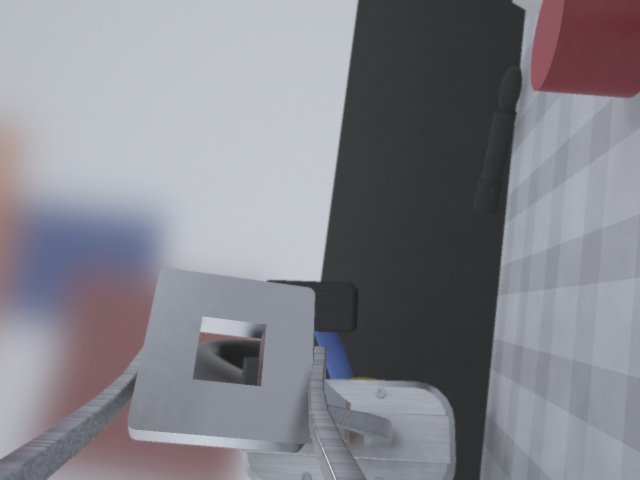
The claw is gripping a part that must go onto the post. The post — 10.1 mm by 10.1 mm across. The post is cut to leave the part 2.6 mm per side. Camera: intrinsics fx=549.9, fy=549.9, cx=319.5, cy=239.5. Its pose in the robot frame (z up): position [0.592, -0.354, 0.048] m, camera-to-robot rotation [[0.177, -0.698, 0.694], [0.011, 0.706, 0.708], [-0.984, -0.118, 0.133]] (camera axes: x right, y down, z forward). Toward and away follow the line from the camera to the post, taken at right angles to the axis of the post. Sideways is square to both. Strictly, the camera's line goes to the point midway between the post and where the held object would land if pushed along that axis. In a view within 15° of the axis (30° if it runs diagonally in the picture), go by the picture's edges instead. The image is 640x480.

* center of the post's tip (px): (257, 375)
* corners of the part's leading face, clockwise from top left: (160, 284), (307, 303), (301, 453), (127, 439)
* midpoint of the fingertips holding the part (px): (238, 348)
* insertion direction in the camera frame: [0.21, 0.41, 0.89]
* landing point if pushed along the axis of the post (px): (244, 374)
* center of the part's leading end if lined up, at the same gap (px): (241, 365)
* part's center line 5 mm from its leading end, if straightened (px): (219, 359)

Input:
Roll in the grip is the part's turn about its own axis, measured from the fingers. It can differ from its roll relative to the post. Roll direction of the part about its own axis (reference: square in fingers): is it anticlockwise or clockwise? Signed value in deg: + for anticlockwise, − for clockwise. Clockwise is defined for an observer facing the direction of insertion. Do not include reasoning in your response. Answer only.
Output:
2

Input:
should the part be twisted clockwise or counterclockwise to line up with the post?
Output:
clockwise

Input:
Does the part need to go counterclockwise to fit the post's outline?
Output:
No

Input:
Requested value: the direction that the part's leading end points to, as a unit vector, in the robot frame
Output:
[0.14, 0.95, 0.28]

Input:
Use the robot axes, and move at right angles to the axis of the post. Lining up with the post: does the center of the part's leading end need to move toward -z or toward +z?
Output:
-z

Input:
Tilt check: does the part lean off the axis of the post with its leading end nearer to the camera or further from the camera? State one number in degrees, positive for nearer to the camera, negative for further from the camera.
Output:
-19

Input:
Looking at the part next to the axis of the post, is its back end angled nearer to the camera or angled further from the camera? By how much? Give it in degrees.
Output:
nearer, 19 degrees

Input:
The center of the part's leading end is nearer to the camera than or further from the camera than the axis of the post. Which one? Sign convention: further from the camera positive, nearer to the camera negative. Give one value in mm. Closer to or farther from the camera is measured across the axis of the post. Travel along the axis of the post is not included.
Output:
3

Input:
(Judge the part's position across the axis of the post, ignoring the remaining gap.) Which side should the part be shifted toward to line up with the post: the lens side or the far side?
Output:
the lens side

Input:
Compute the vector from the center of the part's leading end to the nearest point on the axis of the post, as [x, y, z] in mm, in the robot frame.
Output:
[0.1, -0.6, -3.6]

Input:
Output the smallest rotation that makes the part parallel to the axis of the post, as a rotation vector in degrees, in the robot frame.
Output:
[-23, 7, -13]
